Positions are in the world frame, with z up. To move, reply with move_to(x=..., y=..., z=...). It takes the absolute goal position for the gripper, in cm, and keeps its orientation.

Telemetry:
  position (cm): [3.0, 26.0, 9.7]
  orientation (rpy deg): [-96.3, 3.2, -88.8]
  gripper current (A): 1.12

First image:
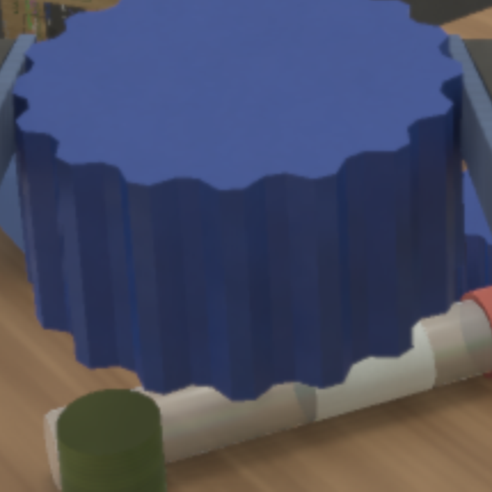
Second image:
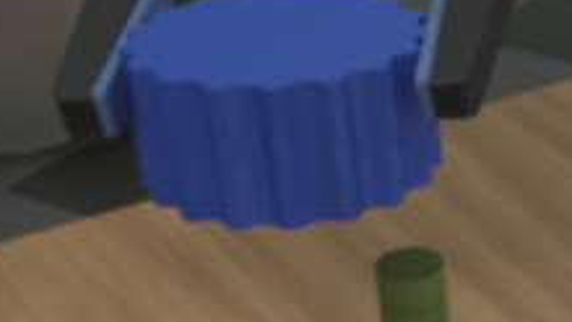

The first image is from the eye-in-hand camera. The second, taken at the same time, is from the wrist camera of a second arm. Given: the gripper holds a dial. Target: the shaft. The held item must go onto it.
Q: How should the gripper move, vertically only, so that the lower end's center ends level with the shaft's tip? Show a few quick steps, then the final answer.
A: Now at [3.0, 26.0, 9.7]
Move by [0.0, 0.0, -1.3]
x: 3.0 + 0.0 = 3.0
y: 26.0 + 0.0 = 26.0
z: 9.7 - 1.3 = 8.4
=> move_to(x=3.0, y=26.0, z=8.4)
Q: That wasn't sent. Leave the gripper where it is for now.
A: move_to(x=3.0, y=26.0, z=9.7)
